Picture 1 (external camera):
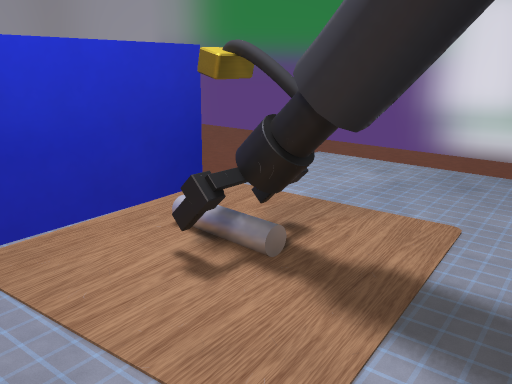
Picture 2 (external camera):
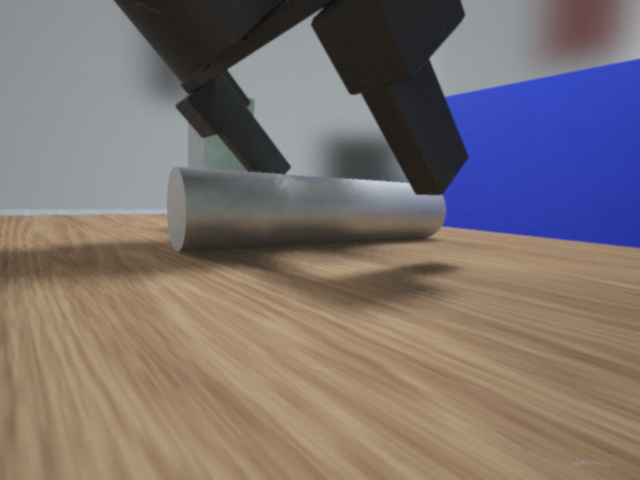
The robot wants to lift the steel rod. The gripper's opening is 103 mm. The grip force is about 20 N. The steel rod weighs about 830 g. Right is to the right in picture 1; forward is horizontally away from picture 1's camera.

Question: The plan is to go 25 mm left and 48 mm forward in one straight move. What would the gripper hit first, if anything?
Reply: Nothing
